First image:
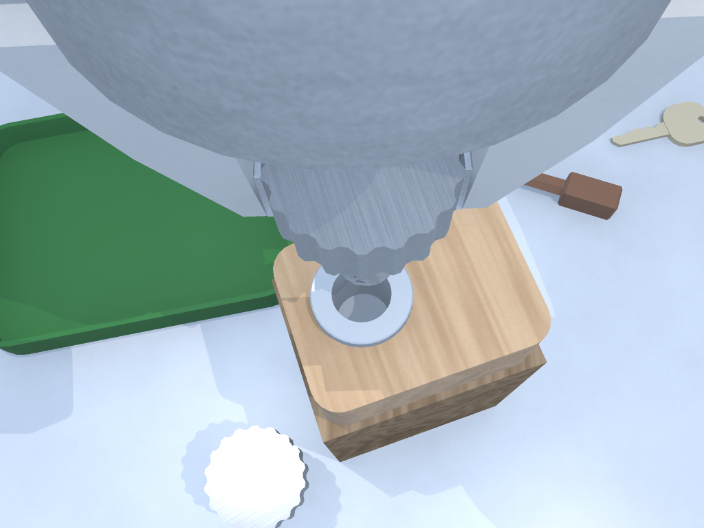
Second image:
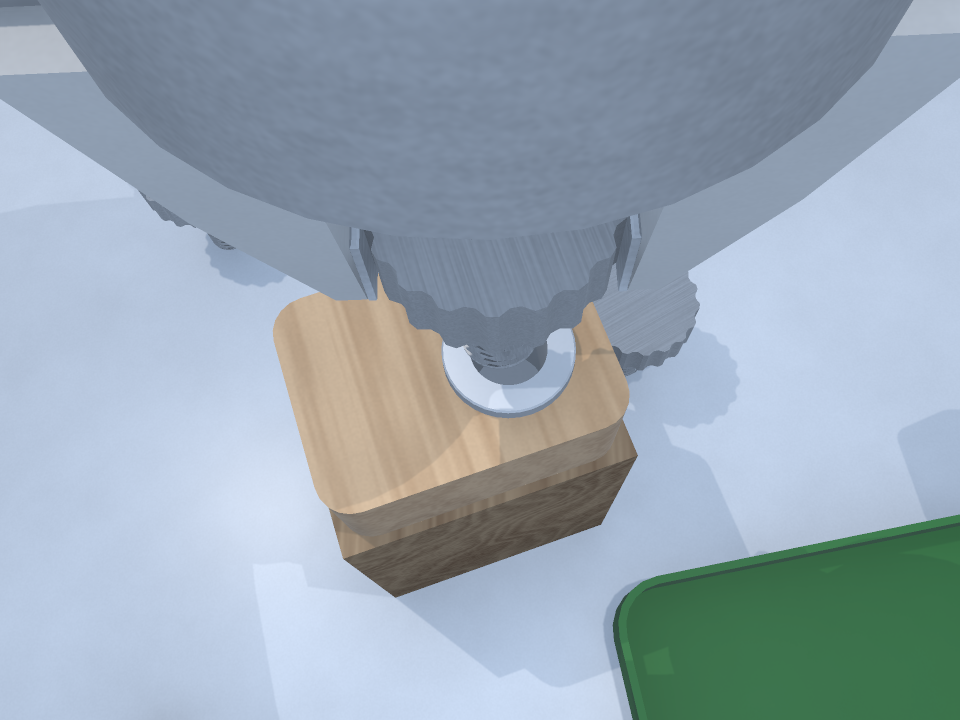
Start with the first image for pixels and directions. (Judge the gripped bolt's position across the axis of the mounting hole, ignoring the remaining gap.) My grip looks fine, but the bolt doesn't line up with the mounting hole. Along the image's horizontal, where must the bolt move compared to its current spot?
To the left of it.
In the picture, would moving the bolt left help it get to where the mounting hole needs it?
Yes
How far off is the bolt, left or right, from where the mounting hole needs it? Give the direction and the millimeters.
1.9 mm right
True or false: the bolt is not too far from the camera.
False
